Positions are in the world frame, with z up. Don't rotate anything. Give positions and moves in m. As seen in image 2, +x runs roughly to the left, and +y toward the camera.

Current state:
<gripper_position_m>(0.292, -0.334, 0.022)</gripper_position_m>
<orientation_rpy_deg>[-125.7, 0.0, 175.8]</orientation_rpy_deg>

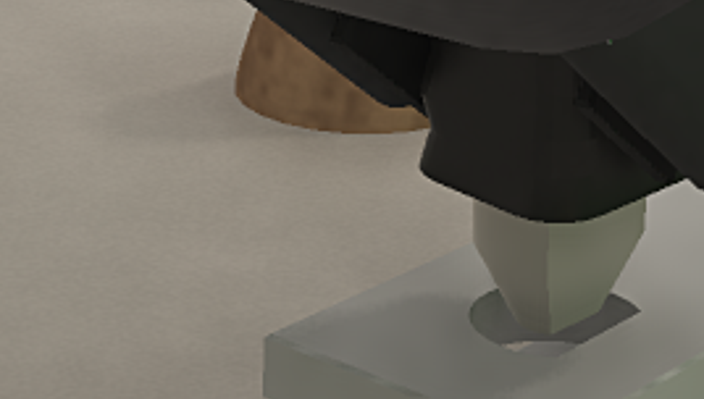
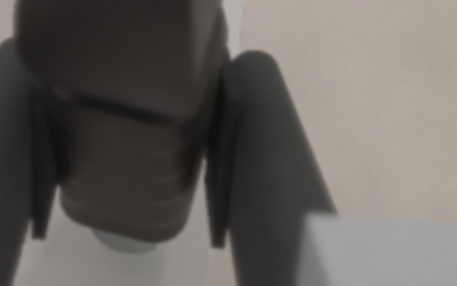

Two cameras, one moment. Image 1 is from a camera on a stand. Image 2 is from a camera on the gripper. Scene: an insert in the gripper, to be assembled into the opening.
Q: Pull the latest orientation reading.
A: [-125.7, 0.0, 175.8]
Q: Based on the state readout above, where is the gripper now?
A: (0.292, -0.334, 0.022)
